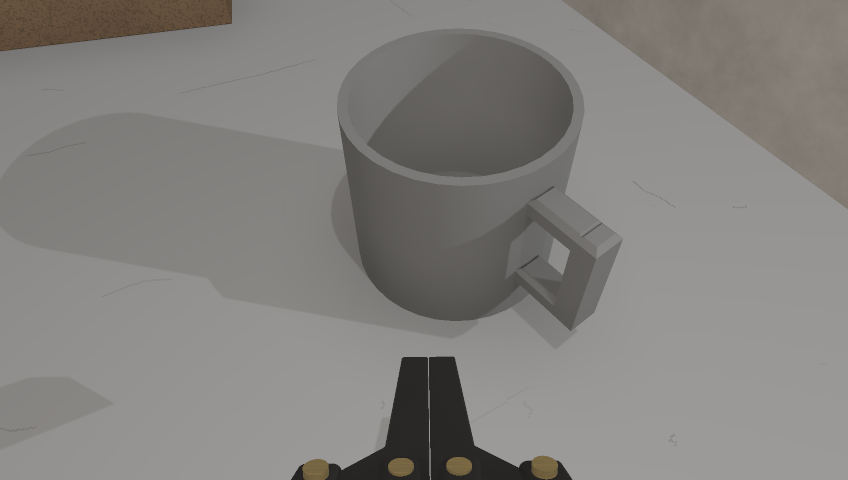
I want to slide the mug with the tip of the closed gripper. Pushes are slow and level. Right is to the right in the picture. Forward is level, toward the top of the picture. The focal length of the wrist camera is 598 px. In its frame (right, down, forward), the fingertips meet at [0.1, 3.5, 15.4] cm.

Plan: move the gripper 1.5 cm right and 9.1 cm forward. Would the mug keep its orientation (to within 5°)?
Yes.
